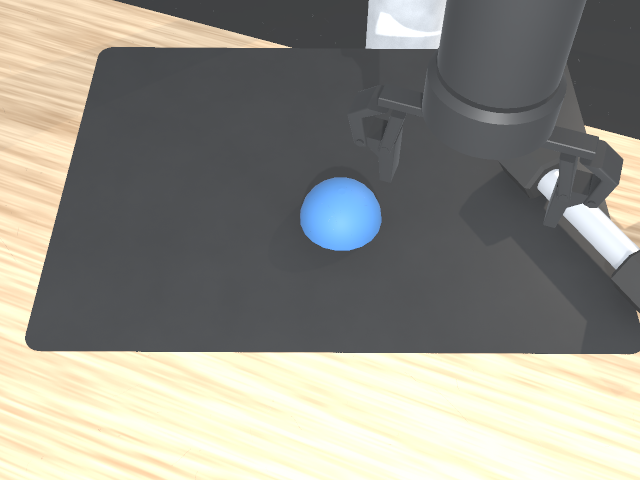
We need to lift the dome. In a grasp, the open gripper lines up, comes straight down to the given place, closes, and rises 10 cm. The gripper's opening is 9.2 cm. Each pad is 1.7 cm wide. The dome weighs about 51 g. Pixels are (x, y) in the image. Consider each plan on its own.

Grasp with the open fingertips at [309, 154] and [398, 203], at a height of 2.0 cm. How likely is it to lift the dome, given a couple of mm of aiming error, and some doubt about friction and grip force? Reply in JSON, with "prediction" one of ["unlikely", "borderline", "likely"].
{"prediction": "unlikely"}

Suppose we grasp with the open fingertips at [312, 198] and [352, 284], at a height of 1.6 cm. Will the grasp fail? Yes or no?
Yes
